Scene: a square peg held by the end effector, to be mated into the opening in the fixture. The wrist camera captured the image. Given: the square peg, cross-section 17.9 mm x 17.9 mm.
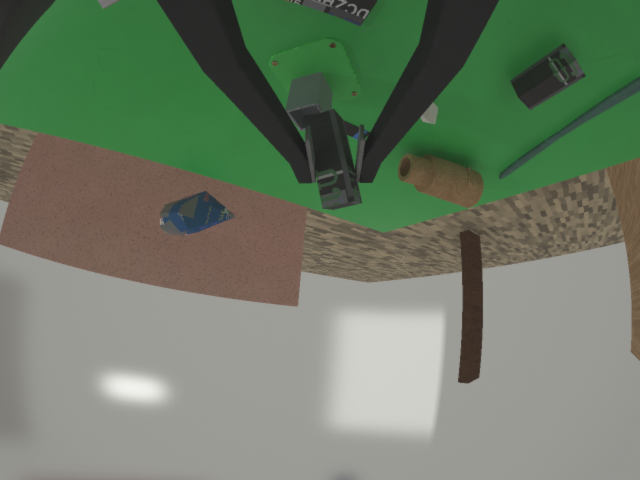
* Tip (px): (324, 118)
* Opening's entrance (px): (308, 118)
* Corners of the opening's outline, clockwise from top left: (288, 112), (315, 105), (326, 124), (301, 129)
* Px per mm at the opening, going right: 1.6
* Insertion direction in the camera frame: [0.07, -0.96, 0.27]
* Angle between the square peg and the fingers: 106°
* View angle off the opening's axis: 48°
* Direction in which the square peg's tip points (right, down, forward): [-0.19, -0.98, 0.00]
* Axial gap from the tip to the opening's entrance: 10 mm
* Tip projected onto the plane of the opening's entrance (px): (325, 107)
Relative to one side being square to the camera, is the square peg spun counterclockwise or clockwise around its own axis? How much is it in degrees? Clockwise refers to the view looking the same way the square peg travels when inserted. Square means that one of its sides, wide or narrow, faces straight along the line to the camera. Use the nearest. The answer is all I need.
16° counterclockwise
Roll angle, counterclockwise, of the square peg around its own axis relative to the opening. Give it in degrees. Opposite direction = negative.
1
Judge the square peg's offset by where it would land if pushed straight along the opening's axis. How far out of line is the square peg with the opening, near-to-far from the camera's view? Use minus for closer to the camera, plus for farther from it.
-12 mm
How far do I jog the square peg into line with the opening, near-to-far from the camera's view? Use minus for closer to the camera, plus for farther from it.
+12 mm
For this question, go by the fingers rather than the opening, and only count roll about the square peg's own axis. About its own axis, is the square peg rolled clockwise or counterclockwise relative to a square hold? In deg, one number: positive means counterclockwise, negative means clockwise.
18
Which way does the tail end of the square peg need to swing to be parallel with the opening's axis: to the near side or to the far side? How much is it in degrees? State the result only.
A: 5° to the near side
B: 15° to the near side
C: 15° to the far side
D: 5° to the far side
B
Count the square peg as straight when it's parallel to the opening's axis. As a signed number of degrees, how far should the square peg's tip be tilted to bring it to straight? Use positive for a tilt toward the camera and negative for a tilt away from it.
-15°
